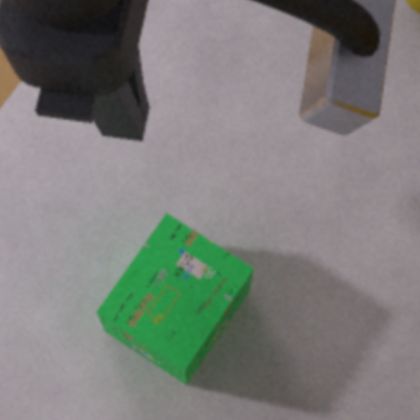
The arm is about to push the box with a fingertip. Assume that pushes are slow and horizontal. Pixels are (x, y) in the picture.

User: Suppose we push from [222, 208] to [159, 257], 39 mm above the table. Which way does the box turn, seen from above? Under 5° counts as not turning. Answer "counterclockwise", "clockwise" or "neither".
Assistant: counterclockwise
